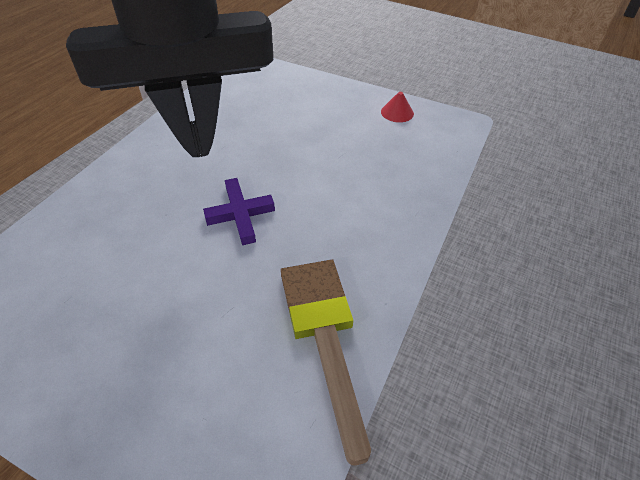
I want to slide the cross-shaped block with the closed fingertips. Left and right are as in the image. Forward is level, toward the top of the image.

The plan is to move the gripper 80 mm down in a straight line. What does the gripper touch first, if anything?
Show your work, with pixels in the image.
Path of the gripper's tip: [200, 155] to [213, 213]
Height above the table: 84 mm to 4 mm
After 72 mm, a finger hits the cross-shaped block at [210, 207].
Answer: The cross-shaped block
